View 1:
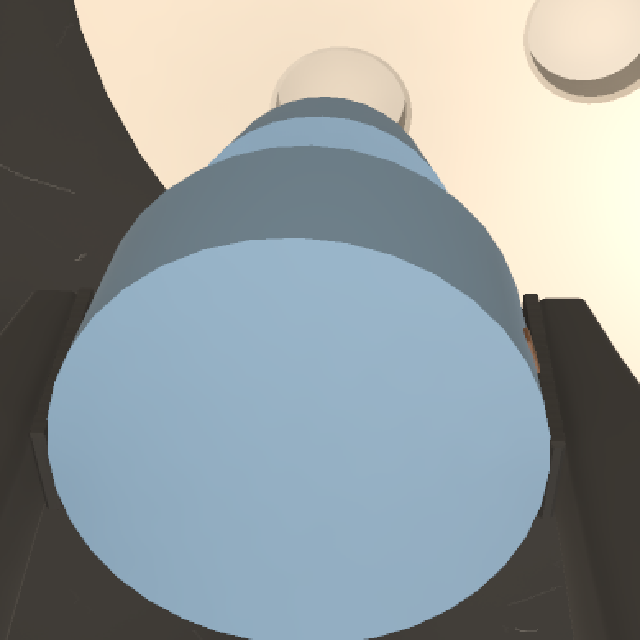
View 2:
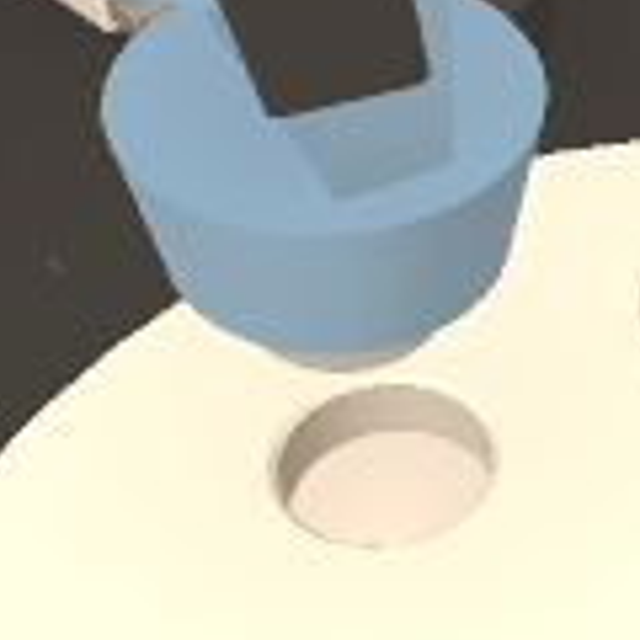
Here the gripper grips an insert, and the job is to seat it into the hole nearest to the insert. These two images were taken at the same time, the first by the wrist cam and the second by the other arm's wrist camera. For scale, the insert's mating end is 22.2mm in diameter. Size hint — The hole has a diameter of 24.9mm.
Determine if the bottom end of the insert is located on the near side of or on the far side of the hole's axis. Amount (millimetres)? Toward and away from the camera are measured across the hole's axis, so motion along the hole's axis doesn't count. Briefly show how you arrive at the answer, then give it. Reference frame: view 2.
View 2: tip at [345, 301], hole at [384, 456]
View 1: tip at [327, 176], hole at [340, 114]
Let g be the gap along the axis, d the offset away from view 2's camera, and s the offset to the right in view 2
s ≈ -1.5 mm
In view 2 it looks 16.7 mm out along the axis: 0.67 g + 0.74 d = 16.7
In view 1 it looks -1.5 mm across the axis (right is positive): -1.0 d - 0.07 s = -1.5
Solving: g = 23.2 mm, d = 1.6 mm
=> 1.6 mm to the far side

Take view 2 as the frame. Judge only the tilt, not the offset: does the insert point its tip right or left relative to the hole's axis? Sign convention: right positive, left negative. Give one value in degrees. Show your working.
Tip at [345, 301]
20 mm back along its center line: [331, 149]
If it were straight, that would be at [320, 151]
The difference has a component of 10.9 px right
At about 10.4 px/mm, that's 10.9 / 10.4 = 1.0 mm
Its tail end leans asin(1.0 / 20) = 3° that way, so its tip points left
=> -3

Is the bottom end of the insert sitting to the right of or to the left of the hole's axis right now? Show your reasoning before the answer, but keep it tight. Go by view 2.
Tip at [345, 301], hole at [384, 456]
Gap along the axis ≈ 23.2 mm
Pushed straight in, it lands at [369, 448]
Its miss has a component of 13.4 px left
Scale that way ≈ 8.79 px/mm
Offset = 13.4 / 8.79 = 1.5 mm
=> Left
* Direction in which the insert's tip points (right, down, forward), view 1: [0.03, -0.45, 0.89]
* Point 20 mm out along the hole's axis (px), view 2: [365, 331]
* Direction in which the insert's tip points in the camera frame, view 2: [-0.02, 0.66, 0.75]
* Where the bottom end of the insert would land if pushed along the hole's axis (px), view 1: [332, 122]
